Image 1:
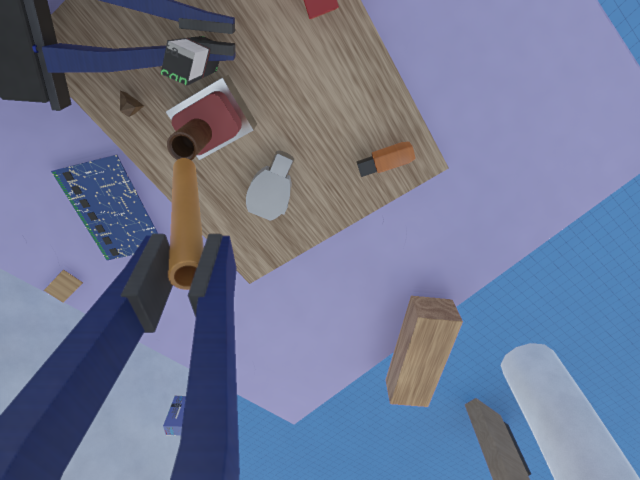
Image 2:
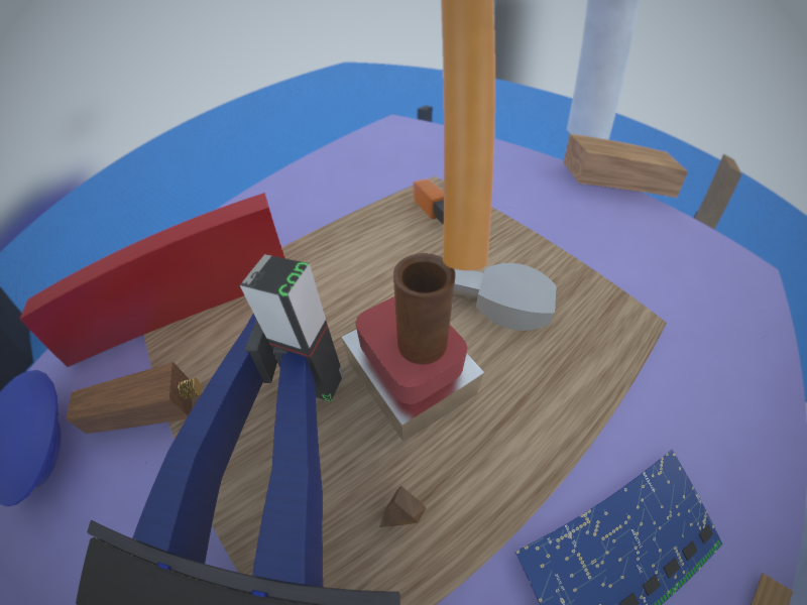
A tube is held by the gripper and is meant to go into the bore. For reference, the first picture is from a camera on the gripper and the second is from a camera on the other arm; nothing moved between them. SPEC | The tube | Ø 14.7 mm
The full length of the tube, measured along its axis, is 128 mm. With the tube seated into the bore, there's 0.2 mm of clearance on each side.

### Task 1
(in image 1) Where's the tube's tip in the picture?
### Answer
[184, 168]

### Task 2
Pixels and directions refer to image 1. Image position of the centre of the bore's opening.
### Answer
[182, 147]

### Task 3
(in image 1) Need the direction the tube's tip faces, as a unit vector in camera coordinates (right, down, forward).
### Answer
[-0.30, -0.50, 0.81]

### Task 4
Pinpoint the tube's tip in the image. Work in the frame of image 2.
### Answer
[465, 260]

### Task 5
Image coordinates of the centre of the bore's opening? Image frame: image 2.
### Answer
[424, 273]

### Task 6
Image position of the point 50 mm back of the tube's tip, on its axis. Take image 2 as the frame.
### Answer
[469, 102]

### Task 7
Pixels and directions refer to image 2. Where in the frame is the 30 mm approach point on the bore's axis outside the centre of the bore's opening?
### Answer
[426, 194]

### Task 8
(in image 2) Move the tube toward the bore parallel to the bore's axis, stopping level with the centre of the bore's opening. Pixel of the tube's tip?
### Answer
[464, 269]

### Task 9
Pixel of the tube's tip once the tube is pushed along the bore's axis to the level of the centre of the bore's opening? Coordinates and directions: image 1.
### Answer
[186, 166]

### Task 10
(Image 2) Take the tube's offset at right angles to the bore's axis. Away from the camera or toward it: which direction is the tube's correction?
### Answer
Toward the camera.

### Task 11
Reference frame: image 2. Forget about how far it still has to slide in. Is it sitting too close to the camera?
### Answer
No

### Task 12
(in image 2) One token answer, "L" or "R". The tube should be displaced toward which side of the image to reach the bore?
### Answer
L

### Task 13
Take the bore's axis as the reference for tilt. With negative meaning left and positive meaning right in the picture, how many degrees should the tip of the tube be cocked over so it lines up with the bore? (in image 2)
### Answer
-3°

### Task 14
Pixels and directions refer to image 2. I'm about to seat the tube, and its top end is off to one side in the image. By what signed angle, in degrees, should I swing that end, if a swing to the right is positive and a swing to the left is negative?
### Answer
3°

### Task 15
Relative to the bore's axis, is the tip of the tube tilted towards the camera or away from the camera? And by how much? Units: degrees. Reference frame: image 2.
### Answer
towards, 17°

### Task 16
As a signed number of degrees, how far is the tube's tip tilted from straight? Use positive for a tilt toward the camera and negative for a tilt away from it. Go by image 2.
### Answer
+17°
